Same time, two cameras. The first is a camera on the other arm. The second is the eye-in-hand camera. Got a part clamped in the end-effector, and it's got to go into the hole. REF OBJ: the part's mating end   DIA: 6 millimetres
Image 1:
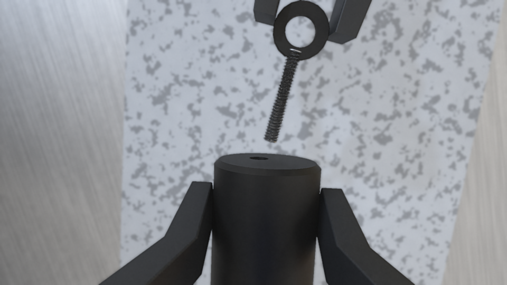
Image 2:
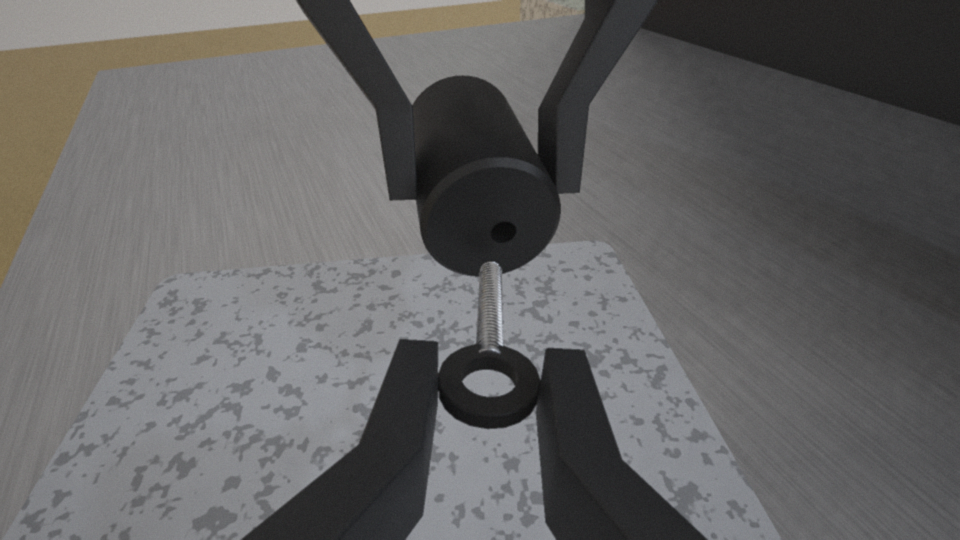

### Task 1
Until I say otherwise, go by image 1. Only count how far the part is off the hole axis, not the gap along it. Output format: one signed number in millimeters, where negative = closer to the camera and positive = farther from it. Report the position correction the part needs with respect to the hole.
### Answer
-8.0
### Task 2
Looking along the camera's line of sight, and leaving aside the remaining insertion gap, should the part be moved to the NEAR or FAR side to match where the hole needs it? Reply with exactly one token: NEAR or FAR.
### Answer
NEAR
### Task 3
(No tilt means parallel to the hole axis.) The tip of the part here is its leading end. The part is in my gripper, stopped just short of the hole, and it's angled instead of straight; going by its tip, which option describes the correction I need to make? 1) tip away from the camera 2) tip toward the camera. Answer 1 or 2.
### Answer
2
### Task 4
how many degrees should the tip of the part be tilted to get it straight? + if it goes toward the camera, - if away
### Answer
+8°
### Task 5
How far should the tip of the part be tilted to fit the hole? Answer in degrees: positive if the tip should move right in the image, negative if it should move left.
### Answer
+12°
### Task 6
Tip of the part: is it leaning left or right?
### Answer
Left.
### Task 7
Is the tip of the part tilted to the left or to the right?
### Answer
The tip is tilted to the left.
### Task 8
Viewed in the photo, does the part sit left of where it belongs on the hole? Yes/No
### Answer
No
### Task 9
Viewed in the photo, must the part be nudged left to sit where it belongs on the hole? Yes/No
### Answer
Yes
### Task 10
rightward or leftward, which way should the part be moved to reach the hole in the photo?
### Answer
leftward
